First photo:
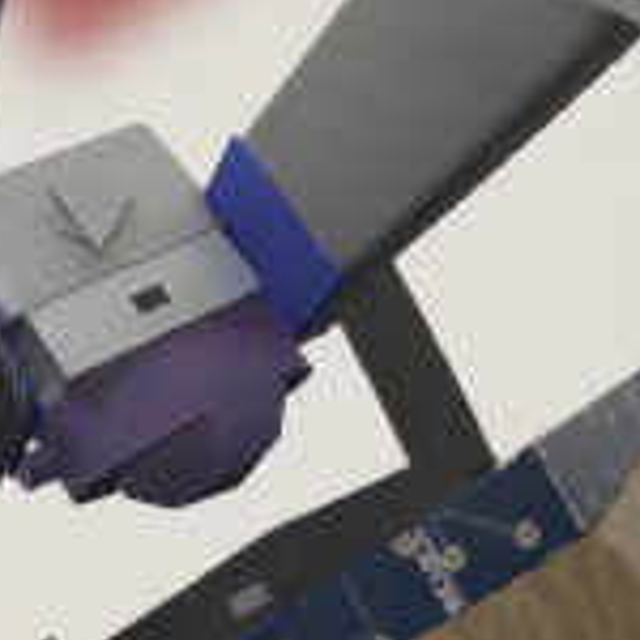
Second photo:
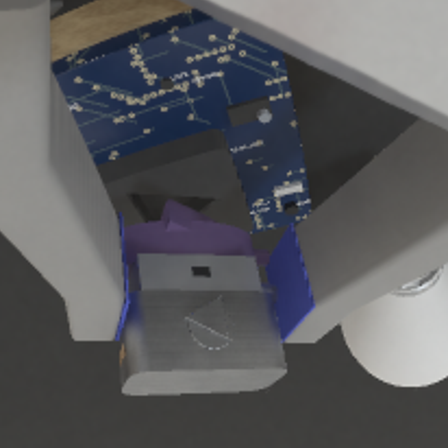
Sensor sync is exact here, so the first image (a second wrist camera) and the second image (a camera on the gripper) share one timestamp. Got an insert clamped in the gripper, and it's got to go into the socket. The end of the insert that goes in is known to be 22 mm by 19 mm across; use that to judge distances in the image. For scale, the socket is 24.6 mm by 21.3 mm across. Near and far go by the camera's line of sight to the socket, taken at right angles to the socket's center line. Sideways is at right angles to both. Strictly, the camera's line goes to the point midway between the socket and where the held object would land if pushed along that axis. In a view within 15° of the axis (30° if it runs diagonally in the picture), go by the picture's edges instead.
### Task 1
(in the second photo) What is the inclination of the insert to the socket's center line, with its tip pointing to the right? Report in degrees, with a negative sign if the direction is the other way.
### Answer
-1
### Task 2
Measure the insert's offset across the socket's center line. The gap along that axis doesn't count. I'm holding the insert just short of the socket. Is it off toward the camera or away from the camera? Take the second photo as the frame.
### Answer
It's off toward the camera.
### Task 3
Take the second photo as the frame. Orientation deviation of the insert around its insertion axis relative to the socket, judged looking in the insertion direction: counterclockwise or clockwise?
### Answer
clockwise
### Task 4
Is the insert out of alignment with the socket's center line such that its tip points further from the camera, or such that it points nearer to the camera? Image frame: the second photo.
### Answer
Nearer
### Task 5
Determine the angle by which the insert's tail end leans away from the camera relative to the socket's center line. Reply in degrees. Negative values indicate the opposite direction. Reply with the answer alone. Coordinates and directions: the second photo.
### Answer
2
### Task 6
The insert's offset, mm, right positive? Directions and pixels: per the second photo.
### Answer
2.6 mm
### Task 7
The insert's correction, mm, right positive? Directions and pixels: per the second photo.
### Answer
-2.6 mm
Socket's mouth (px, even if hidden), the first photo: (236, 573)
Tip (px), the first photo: (231, 478)
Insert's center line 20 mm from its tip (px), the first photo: (138, 342)
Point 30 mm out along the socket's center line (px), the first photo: (114, 371)
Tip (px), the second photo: (179, 216)
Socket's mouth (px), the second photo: (169, 213)
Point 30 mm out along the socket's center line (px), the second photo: (183, 307)
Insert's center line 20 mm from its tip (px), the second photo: (191, 285)
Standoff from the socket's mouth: 8.9 mm
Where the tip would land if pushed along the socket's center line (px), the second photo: (174, 190)
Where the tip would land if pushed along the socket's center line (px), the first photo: (271, 545)
